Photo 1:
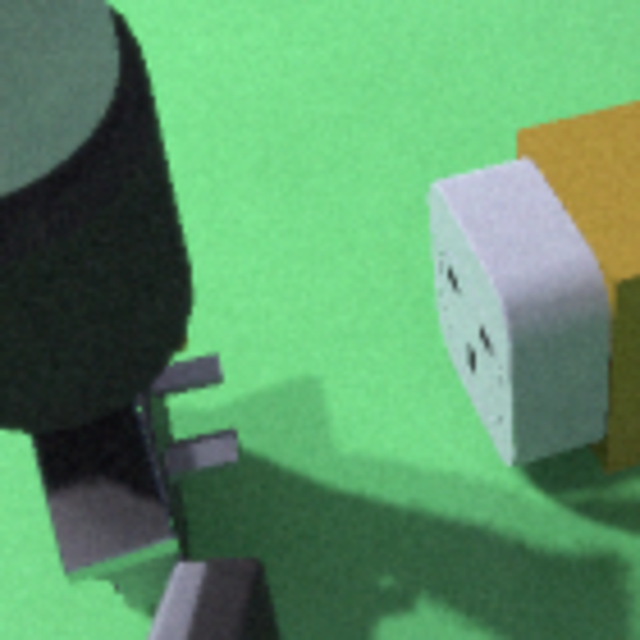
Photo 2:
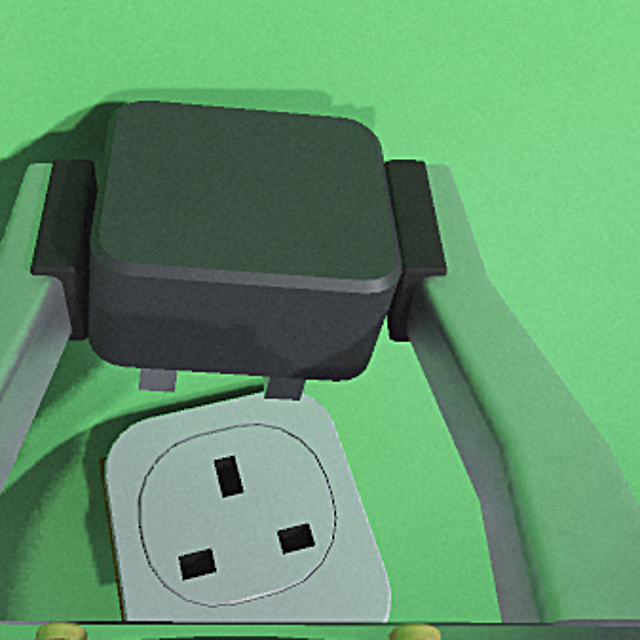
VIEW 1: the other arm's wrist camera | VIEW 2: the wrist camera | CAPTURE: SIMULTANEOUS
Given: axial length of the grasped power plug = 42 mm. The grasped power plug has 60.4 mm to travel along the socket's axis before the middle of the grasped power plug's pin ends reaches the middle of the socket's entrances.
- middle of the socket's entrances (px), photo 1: (470, 337)
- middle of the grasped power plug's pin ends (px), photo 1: (234, 427)
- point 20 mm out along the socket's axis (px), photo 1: (392, 360)
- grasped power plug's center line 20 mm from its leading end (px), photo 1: (152, 445)
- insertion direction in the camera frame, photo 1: [0.92, -0.30, 0.27]
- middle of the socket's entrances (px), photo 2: (236, 508)
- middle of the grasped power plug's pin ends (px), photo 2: (220, 340)
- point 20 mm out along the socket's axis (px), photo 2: (236, 464)
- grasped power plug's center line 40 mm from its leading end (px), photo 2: (246, 189)
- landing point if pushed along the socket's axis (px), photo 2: (223, 493)
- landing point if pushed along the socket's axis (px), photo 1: (474, 354)
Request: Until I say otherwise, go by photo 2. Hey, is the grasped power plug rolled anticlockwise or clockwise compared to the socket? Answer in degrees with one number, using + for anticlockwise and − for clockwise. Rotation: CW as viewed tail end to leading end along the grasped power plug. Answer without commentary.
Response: -14
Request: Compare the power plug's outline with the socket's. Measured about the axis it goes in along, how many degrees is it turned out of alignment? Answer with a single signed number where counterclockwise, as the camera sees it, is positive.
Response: -14 degrees
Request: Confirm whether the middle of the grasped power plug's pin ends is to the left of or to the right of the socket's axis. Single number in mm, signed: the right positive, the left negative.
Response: -2.9
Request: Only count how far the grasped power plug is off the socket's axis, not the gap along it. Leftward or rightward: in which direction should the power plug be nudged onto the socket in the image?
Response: Rightward
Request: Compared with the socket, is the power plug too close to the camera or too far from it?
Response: Too far
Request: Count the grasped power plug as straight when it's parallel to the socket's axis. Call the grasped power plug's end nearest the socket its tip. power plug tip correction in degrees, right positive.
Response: 7
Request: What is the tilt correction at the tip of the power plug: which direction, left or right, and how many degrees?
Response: Right, 7°
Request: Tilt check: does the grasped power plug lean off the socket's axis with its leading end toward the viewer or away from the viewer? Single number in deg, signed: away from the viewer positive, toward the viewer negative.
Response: -2
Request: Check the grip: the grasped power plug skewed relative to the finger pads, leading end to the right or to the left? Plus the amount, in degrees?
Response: left, 7 degrees
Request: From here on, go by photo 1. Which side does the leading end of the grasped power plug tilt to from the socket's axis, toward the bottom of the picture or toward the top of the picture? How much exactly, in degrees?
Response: down, 5 degrees
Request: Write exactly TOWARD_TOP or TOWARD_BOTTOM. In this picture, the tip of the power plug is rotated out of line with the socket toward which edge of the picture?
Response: TOWARD_BOTTOM
